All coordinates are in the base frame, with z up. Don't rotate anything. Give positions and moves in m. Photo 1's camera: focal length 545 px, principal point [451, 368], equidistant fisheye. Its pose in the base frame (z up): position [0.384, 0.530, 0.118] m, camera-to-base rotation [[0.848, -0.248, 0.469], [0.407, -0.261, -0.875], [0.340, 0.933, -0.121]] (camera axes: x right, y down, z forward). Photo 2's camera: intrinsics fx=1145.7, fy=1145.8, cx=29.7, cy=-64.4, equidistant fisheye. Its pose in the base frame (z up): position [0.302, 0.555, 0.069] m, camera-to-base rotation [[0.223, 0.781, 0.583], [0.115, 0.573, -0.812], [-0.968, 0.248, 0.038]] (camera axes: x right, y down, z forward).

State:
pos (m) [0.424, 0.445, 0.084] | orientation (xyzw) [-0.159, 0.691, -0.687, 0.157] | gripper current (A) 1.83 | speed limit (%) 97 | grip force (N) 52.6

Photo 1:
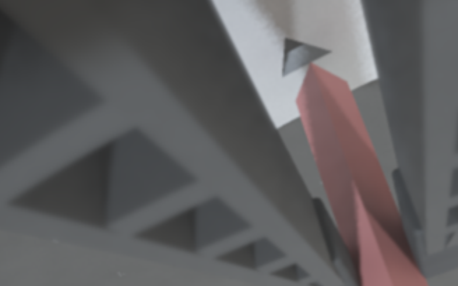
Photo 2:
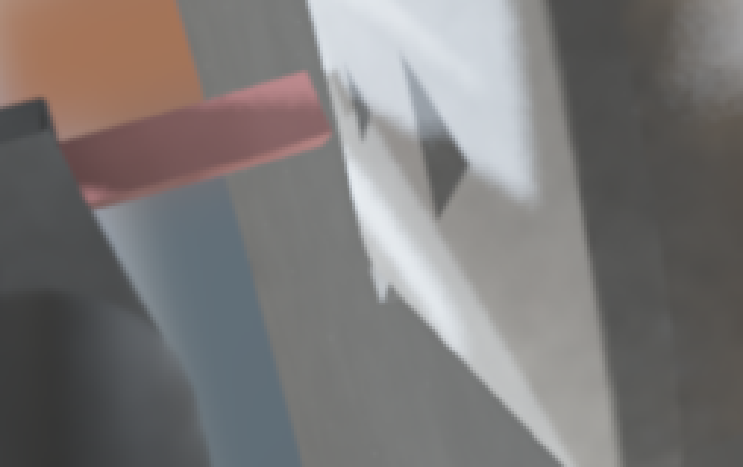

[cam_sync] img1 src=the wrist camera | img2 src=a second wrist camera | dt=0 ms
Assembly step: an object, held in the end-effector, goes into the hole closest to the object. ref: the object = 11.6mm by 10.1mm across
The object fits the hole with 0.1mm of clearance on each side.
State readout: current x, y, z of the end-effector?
[0.424, 0.445, 0.084]
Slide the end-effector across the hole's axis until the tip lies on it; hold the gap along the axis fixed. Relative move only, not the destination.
[-0.004, 0.003, 0.000]
